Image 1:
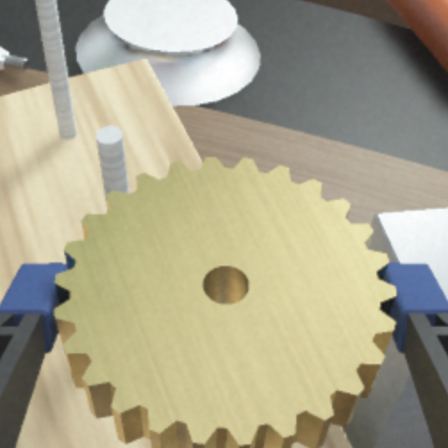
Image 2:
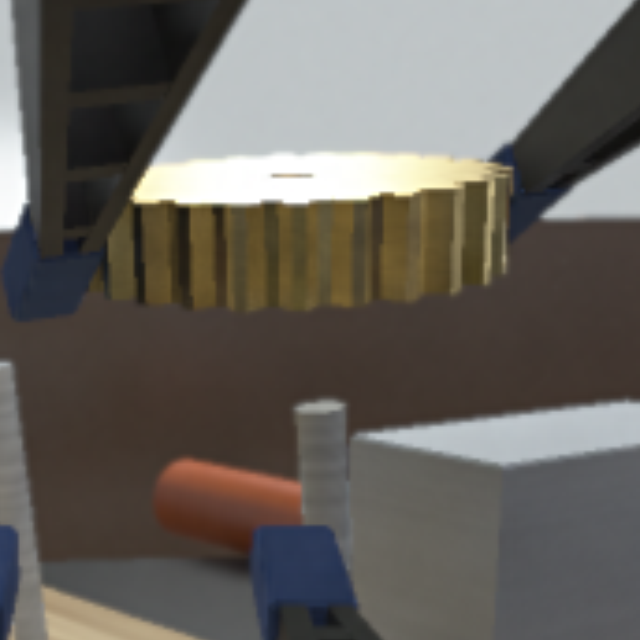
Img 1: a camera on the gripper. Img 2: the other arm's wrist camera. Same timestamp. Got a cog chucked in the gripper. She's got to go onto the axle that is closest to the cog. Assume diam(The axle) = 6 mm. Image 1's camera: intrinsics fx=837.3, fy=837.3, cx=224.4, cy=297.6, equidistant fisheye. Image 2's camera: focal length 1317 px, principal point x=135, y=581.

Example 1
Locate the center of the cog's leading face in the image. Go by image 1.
x=223, y=323

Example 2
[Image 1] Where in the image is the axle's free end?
x=227, y=402

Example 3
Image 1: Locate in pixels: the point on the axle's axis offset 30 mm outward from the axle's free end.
x=228, y=298

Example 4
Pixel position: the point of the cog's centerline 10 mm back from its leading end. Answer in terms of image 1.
x=225, y=288

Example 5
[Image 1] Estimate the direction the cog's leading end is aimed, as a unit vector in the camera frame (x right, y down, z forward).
[-0.03, 0.54, 0.84]

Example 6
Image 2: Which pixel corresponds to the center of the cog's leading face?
x=289, y=270

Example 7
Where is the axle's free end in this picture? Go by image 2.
x=320, y=407

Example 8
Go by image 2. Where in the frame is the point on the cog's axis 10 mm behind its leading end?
x=288, y=185

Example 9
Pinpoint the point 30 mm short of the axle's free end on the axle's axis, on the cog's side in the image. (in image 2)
x=305, y=152

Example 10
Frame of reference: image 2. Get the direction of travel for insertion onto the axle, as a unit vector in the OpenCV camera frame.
[0.10, 0.94, 0.33]

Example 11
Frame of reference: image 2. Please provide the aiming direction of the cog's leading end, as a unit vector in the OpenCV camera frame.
[0.05, 0.92, 0.38]

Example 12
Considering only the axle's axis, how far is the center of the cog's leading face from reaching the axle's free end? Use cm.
1.63 cm

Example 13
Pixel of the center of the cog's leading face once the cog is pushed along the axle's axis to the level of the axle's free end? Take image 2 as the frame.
x=297, y=401

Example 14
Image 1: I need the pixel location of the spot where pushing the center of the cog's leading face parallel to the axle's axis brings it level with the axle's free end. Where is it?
x=223, y=376

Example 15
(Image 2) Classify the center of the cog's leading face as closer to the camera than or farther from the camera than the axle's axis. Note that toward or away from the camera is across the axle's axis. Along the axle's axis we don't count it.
farther

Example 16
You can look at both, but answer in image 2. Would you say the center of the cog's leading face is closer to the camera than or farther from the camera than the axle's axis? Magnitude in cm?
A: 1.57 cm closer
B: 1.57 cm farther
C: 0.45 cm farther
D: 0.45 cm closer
C

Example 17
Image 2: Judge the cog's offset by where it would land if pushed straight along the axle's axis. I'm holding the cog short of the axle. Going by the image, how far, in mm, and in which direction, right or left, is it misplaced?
2.8 mm, left

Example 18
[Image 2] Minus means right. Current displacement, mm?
2.8 mm

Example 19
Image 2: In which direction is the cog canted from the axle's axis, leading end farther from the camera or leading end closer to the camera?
farther

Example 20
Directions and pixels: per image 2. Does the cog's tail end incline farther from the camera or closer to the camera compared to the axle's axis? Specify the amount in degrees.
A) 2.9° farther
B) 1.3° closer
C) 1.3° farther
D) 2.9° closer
D

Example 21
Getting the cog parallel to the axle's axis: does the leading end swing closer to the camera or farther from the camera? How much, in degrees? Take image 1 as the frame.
closer, 3.9°

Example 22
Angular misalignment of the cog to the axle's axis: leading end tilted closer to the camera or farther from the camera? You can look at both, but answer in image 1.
farther
